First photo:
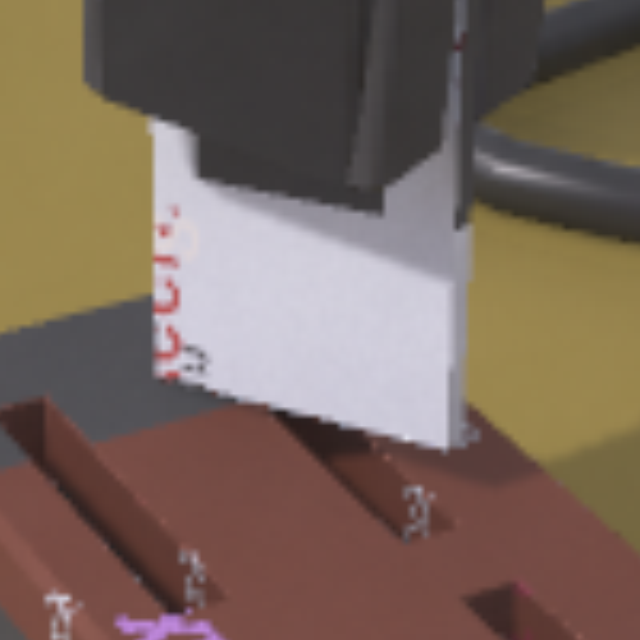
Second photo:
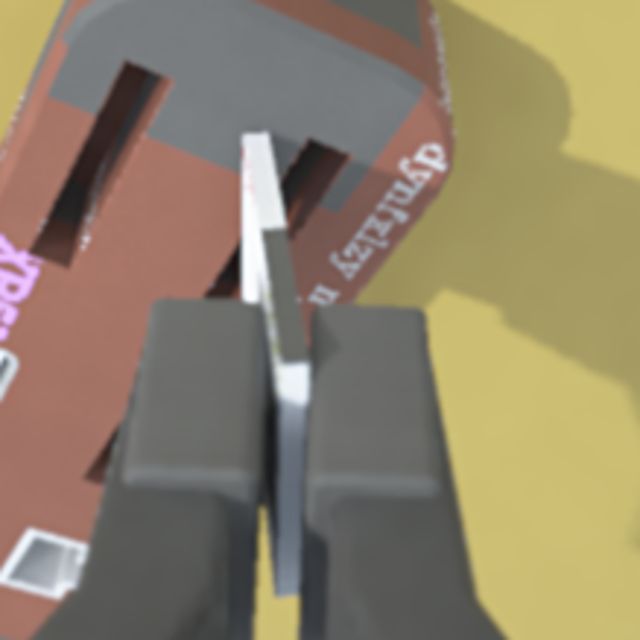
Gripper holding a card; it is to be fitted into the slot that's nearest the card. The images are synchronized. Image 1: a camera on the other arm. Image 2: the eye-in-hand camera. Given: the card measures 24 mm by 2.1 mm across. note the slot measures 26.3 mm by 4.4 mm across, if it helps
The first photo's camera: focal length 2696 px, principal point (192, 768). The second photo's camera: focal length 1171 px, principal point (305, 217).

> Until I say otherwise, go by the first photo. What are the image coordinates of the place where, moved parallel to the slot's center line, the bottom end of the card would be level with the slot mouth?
(302, 434)

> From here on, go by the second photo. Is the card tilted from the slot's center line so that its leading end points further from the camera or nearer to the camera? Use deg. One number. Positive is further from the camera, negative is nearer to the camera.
9

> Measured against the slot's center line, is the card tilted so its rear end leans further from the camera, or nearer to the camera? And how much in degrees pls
Nearer, 9°

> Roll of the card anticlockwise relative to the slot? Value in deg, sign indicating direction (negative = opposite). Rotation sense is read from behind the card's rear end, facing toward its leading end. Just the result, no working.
25

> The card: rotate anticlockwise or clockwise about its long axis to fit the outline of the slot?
Clockwise

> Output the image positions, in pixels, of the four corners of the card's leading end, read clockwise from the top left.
(244, 133), (267, 132), (264, 339), (244, 341)

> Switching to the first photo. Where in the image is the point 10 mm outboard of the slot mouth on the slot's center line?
(339, 311)

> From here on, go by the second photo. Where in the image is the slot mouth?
(266, 240)

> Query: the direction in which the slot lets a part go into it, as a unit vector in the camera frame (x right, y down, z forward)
[0.02, -0.67, 0.75]

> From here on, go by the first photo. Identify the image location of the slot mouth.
(328, 435)

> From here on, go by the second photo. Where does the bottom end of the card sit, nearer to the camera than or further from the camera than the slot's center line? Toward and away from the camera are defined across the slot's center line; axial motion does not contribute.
Nearer

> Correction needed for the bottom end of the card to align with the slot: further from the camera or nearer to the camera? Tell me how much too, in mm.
Further, 1.5 mm

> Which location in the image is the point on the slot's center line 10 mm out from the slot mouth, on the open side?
(262, 314)

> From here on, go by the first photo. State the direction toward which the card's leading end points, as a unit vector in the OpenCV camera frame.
[0.01, 0.87, 0.49]

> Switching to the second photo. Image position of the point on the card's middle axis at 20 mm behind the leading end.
(275, 381)

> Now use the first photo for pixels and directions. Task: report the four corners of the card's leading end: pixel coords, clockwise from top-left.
(156, 379), (173, 370), (461, 442), (446, 452)

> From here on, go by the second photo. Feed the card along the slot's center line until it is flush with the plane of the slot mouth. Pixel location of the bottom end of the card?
(256, 228)

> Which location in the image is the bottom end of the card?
(255, 242)

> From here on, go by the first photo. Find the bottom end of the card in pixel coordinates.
(304, 410)

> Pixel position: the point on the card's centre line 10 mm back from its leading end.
(306, 272)
